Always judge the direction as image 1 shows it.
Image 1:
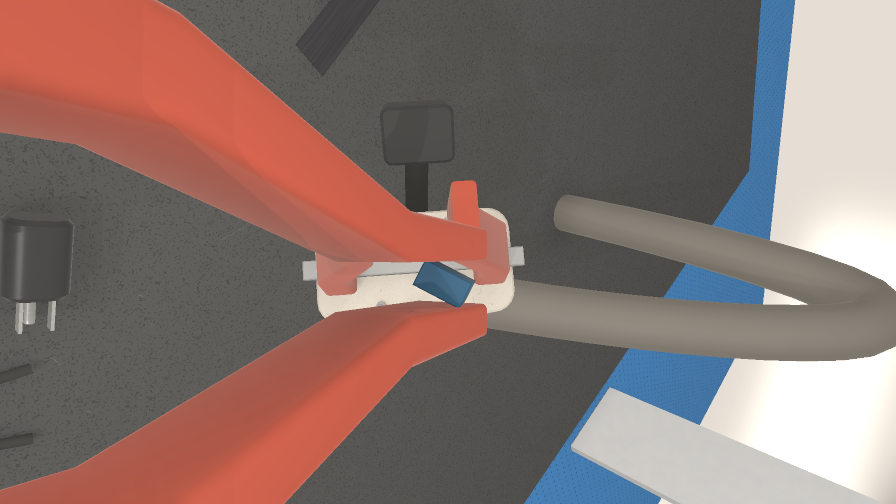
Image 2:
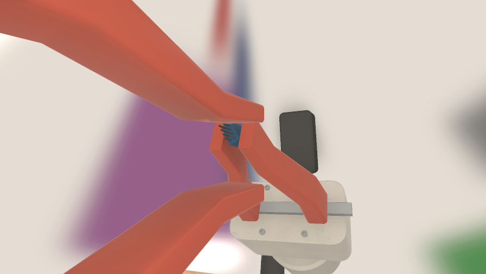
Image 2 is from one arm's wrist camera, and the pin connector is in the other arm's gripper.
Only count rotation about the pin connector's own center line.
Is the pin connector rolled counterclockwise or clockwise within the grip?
clockwise
